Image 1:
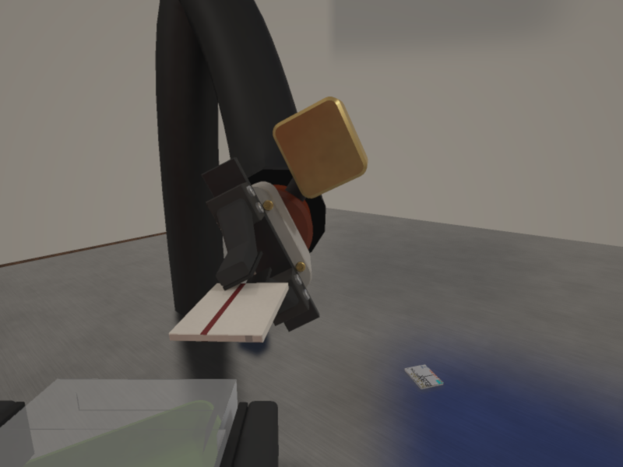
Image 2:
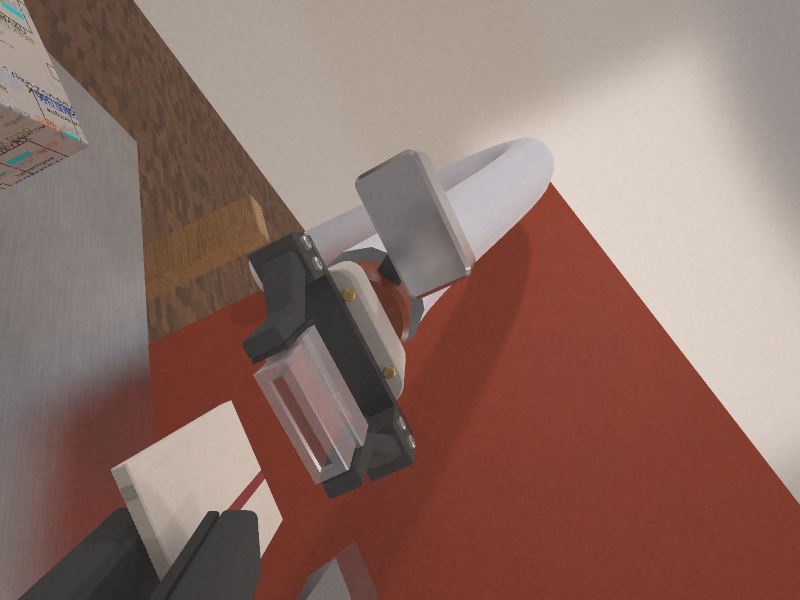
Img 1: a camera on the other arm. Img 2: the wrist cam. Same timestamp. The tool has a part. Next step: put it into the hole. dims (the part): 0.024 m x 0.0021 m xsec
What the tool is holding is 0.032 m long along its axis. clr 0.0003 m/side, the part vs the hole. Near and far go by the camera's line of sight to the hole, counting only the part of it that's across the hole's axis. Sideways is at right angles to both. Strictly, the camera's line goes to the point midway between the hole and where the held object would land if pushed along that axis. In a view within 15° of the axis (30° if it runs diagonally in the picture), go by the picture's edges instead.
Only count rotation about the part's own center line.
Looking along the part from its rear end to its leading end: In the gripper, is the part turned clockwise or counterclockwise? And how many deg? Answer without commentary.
counterclockwise, 23°
